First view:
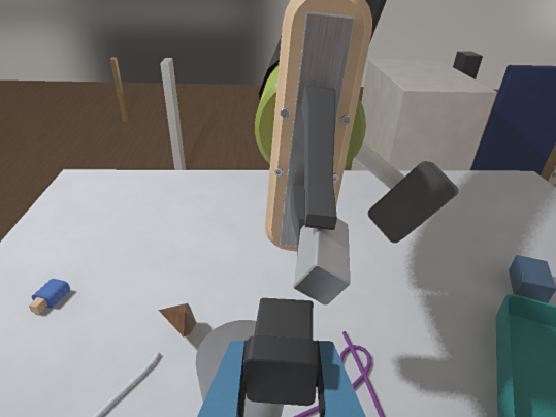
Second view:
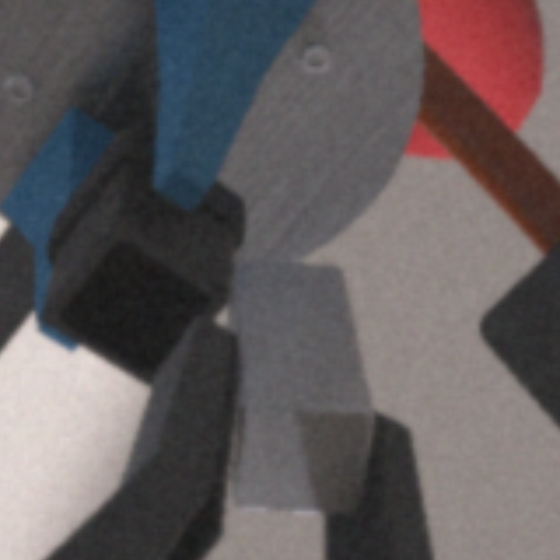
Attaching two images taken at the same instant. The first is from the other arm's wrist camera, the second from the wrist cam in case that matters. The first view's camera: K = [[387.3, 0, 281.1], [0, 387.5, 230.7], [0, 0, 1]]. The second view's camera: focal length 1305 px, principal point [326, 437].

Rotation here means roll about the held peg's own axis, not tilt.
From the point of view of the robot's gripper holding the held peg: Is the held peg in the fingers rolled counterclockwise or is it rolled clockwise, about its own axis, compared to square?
Counterclockwise
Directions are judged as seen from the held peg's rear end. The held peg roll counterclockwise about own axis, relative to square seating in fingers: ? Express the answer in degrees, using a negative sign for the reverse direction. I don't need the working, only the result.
26.9
